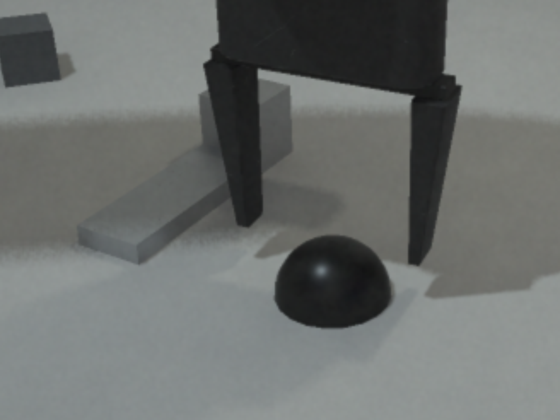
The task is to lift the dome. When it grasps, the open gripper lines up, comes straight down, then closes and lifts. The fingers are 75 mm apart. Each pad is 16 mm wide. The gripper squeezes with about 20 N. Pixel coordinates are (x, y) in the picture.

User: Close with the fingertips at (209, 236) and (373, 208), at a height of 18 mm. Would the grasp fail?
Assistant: Yes.
